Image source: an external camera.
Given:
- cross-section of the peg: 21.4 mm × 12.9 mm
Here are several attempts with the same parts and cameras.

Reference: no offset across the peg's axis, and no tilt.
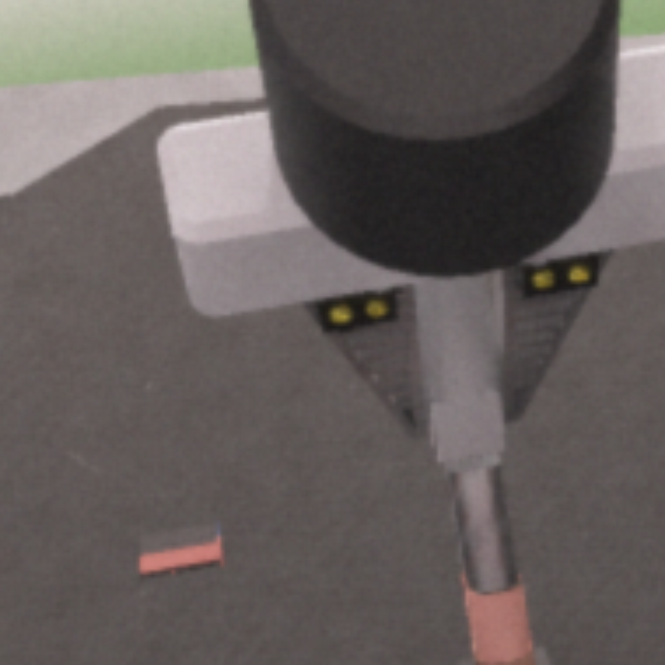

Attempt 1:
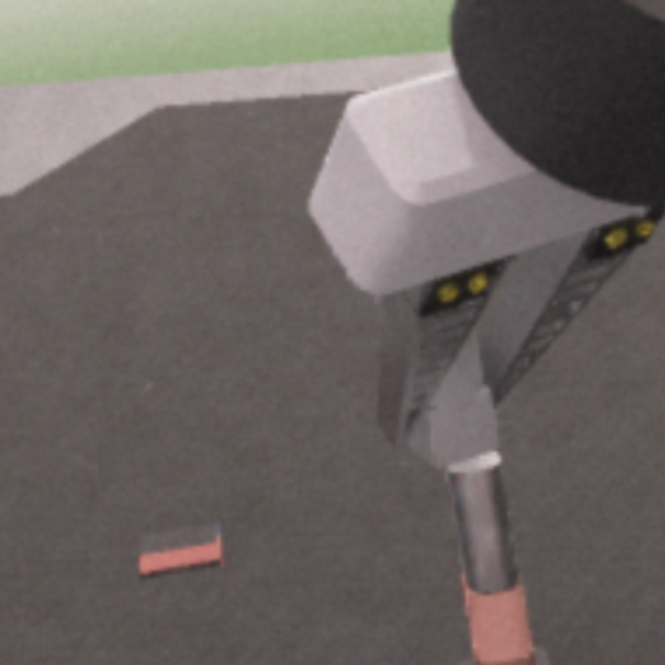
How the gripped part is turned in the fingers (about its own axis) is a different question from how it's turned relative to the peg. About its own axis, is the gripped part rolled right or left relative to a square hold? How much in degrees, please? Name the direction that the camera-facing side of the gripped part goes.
Left, 13.0°
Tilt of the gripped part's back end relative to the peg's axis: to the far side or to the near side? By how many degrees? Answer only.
Near side, 5.4°
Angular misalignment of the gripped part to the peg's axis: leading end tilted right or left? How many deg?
Right, 1.0°
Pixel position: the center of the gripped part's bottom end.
(449, 442)
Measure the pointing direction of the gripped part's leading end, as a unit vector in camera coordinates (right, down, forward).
[0.13, 0.83, 0.55]
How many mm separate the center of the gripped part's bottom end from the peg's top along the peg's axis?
5.2 mm

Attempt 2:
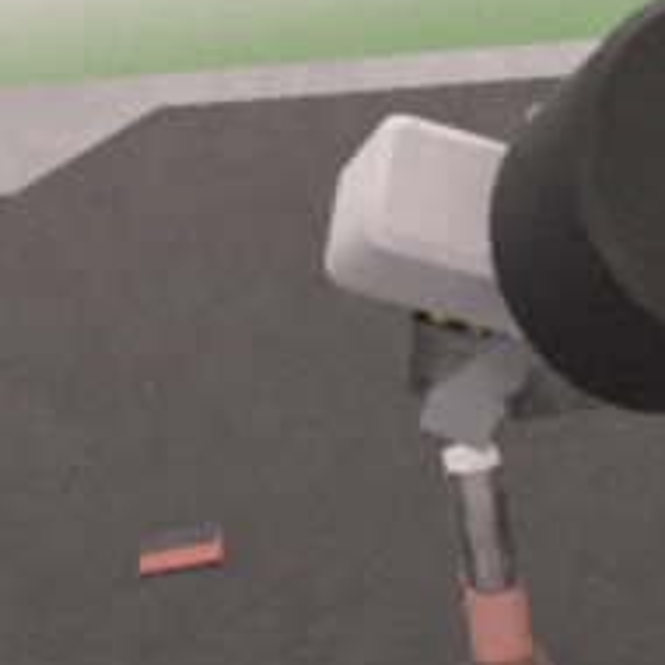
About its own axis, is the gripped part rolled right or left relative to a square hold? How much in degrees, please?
Left, 18.9°
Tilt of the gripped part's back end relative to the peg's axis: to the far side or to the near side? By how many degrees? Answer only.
Near side, 12.7°
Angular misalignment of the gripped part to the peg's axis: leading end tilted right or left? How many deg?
Left, 26.7°
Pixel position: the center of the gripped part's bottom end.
(463, 420)
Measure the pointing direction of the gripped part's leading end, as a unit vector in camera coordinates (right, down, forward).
[-0.36, 0.75, 0.56]
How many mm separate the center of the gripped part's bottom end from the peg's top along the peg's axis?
10.7 mm

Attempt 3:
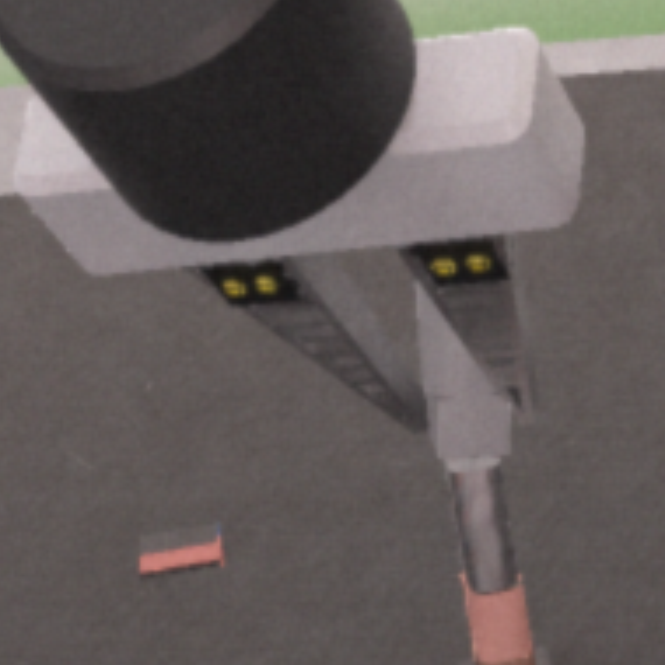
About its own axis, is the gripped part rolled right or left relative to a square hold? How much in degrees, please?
Right, 26.0°
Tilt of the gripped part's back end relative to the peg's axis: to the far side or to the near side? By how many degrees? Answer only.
Near side, 0.9°
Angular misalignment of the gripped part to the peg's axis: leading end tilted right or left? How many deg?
Left, 6.2°
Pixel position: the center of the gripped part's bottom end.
(468, 441)
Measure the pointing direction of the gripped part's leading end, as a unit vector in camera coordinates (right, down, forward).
[0.01, 0.88, 0.47]
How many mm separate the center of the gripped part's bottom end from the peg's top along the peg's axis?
5.3 mm

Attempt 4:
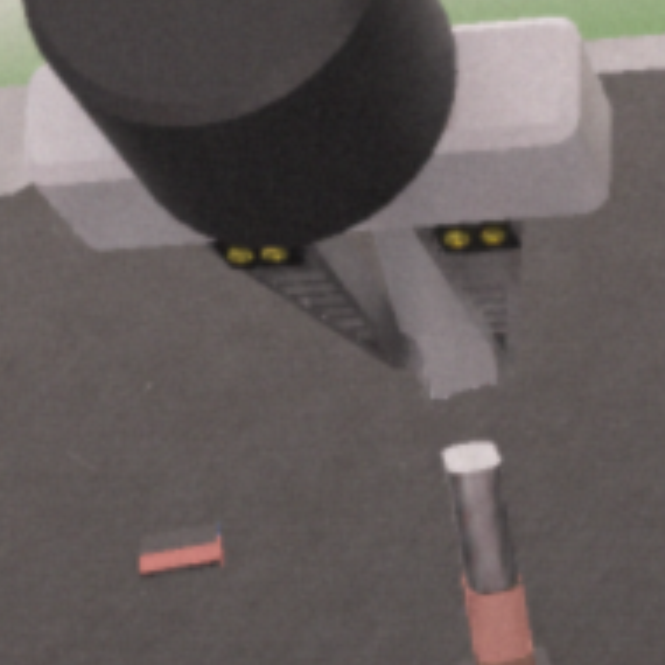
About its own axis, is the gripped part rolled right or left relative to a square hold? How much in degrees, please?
Right, 23.0°
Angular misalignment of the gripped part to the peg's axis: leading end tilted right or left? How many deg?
Right, 5.5°
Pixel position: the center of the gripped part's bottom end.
(458, 377)
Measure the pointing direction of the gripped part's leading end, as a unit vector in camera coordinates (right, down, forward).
[0.22, 0.86, 0.46]
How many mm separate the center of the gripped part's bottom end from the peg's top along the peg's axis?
21.2 mm

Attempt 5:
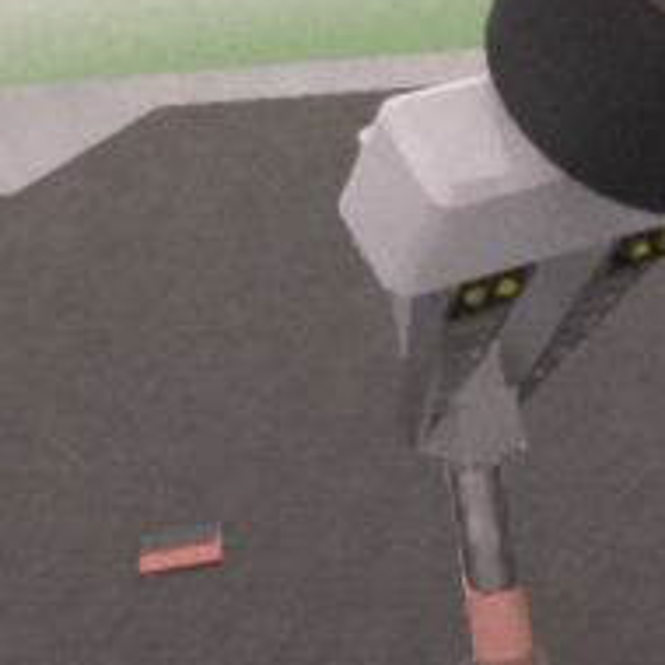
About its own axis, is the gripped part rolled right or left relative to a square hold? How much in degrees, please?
Right, 0.1°
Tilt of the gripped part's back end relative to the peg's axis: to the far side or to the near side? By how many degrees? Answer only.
Near side, 2.3°
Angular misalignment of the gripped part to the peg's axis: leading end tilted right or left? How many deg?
Right, 1.7°
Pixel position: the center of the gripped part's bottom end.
(469, 446)
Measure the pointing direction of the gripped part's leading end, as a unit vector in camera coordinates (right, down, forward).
[0.15, 0.85, 0.50]
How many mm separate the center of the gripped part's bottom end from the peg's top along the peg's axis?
2.7 mm

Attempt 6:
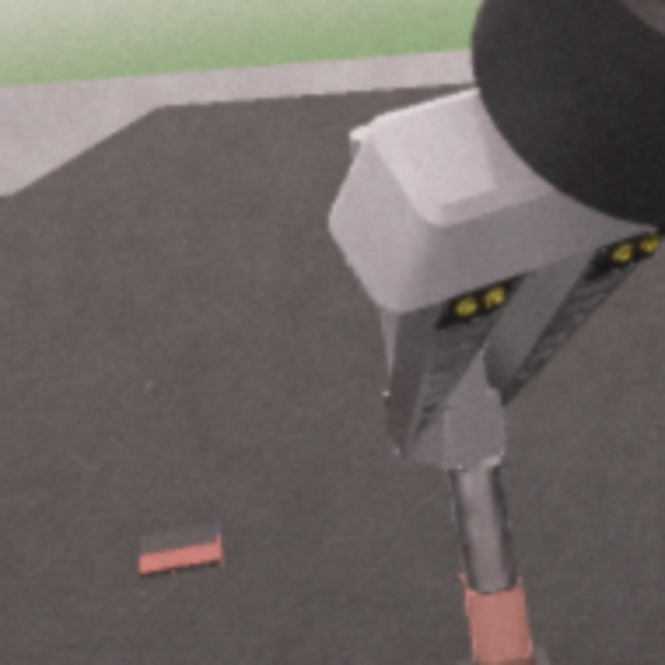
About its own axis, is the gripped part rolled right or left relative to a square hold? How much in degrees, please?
0.0°
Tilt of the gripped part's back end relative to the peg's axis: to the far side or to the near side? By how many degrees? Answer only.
Far side, 0.3°
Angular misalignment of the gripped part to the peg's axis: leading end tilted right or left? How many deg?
Left, 0.3°
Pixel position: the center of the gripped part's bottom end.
(450, 451)
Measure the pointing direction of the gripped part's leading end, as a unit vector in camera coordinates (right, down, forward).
[0.12, 0.88, 0.46]
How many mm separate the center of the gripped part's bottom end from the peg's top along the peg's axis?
2.2 mm

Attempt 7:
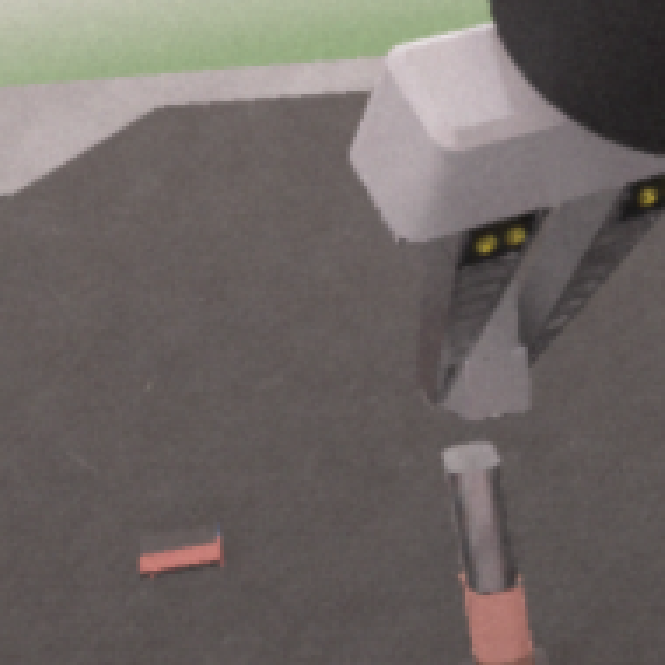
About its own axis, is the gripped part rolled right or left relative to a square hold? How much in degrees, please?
Left, 6.9°
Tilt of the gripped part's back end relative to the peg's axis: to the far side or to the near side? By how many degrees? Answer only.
Far side, 0.3°
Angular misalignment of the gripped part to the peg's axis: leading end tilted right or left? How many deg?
Left, 5.2°
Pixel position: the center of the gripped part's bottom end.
(478, 403)
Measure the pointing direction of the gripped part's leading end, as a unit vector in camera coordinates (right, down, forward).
[0.03, 0.89, 0.45]
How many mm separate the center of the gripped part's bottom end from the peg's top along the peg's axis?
7.9 mm
